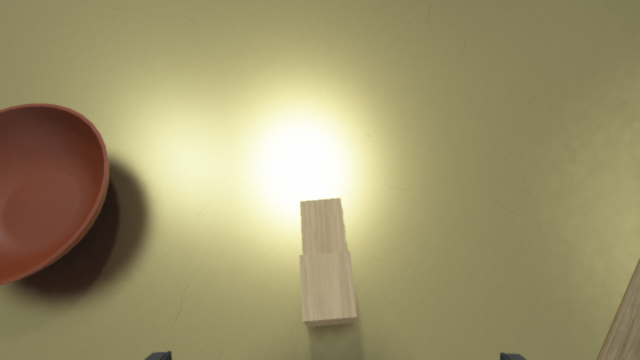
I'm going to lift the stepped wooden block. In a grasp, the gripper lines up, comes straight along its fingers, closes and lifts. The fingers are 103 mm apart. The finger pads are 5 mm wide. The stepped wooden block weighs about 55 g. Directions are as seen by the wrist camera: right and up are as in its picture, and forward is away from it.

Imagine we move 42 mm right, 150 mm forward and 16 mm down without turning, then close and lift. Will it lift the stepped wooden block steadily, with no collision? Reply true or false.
false

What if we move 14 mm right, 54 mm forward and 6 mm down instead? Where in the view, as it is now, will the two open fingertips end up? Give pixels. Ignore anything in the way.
(246, 317) and (474, 317)

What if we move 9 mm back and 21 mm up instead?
(160, 299) and (514, 299)

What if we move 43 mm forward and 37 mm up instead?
(210, 225) and (452, 223)
